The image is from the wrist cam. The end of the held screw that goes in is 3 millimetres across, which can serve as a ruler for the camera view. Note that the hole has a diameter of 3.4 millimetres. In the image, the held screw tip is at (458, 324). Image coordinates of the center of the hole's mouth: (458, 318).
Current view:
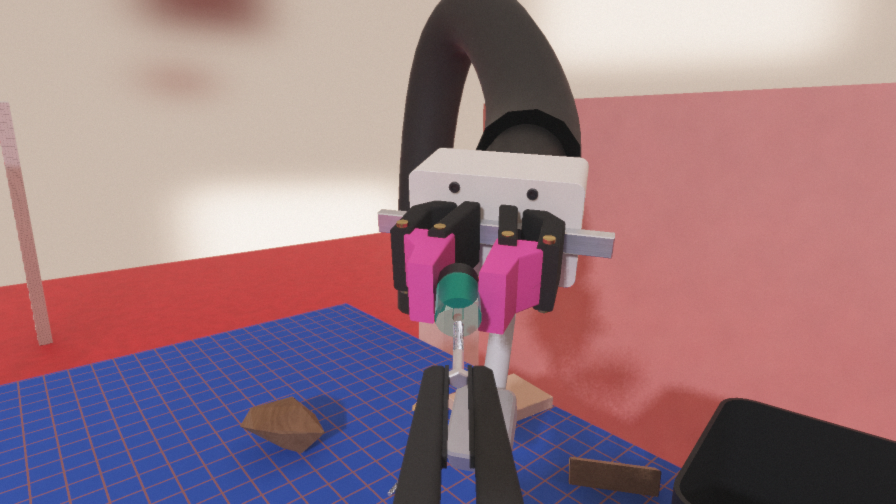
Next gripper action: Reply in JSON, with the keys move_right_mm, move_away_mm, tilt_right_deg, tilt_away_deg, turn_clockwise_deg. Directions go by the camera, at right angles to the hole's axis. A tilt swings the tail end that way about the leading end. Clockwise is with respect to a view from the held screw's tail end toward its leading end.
{"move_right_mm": -0.1, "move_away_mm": 6.2, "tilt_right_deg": 0, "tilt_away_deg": 0, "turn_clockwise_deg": 0}
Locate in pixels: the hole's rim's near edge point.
(458, 313)
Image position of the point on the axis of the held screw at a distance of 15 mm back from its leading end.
(458, 357)
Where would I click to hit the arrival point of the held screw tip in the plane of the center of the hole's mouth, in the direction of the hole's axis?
(458, 301)
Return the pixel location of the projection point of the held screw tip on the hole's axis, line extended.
(458, 342)
